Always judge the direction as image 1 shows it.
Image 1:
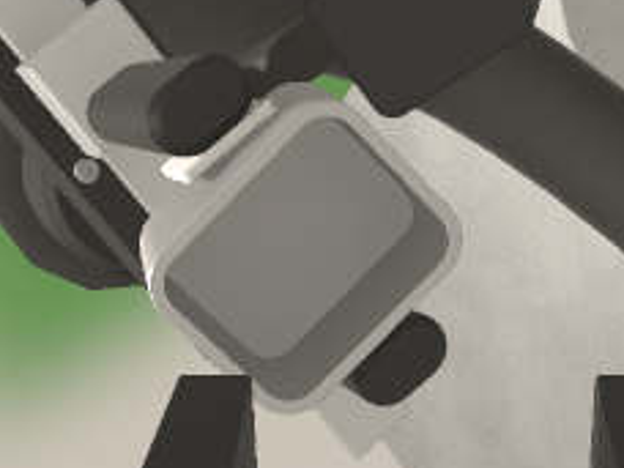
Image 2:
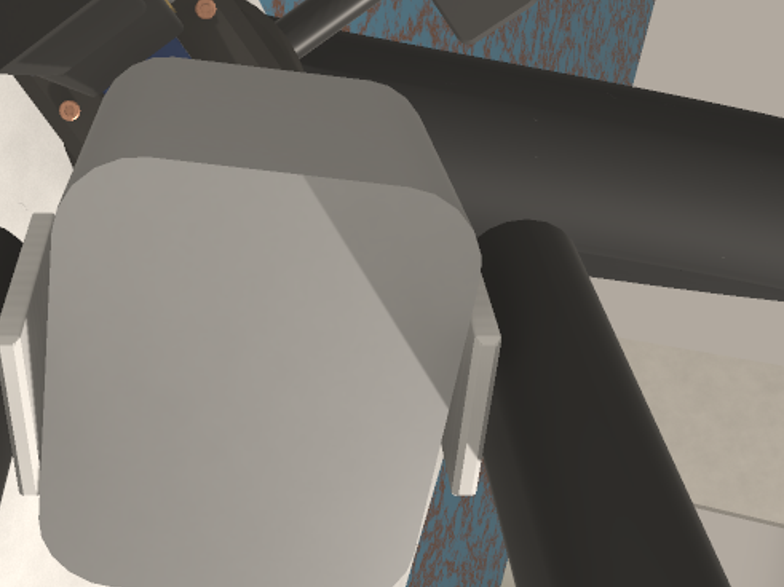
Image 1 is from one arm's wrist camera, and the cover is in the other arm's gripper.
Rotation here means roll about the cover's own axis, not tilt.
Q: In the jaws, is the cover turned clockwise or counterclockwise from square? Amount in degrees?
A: 7 degrees counterclockwise
